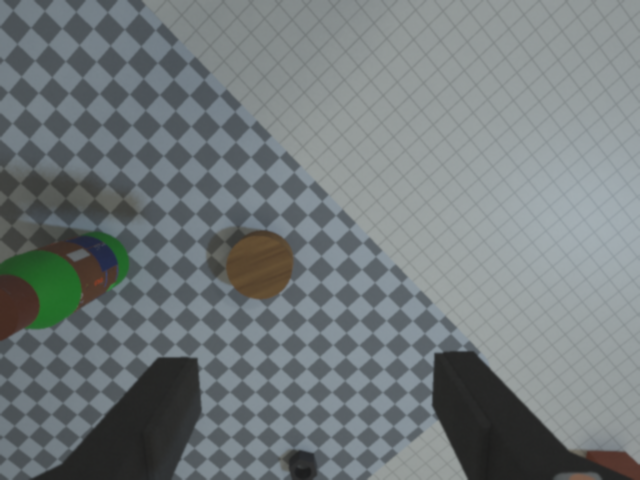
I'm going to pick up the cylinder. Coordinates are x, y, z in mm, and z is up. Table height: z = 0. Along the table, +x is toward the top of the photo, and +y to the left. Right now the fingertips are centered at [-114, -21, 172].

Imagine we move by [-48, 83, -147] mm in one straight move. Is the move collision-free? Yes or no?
Yes

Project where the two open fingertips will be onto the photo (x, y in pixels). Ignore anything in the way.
[139, 326] and [232, 324]

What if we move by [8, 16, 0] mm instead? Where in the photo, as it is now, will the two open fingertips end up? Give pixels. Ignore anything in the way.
[132, 354] and [369, 350]

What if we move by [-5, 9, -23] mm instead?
[193, 358] and [381, 354]

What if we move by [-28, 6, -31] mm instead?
[213, 409] and [384, 405]

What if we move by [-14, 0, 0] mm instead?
[203, 433] and [429, 428]
